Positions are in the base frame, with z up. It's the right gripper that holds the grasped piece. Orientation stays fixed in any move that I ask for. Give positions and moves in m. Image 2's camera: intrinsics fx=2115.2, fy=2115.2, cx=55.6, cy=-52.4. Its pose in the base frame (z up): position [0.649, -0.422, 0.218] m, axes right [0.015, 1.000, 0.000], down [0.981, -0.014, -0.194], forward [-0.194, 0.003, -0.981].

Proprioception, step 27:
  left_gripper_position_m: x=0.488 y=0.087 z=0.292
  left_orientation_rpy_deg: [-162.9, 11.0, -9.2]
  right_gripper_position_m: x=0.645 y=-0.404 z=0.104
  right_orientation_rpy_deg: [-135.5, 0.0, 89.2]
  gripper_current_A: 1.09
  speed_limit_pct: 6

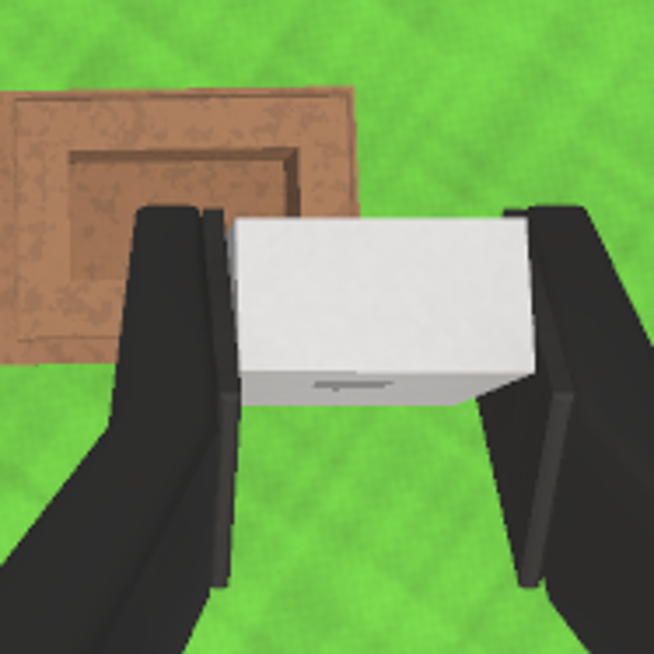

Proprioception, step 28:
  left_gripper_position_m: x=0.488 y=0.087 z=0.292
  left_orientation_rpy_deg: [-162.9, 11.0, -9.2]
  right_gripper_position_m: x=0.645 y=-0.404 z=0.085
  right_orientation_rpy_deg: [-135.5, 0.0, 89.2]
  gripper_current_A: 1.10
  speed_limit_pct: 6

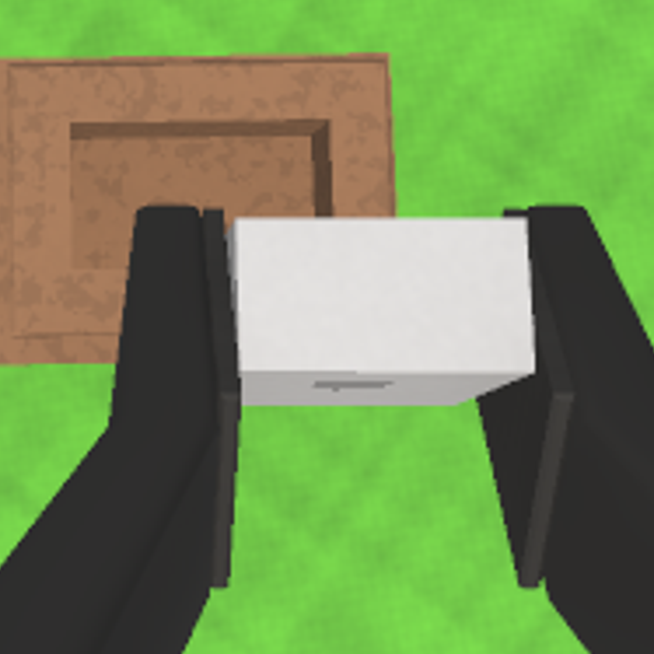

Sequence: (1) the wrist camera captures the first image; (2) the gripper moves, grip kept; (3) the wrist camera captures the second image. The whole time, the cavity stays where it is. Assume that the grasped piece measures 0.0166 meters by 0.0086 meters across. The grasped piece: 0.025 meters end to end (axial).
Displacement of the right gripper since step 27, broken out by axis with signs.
x=0.000 y=0.000 z=-0.019
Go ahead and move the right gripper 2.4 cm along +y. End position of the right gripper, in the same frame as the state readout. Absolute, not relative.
x=0.645 y=-0.380 z=0.085
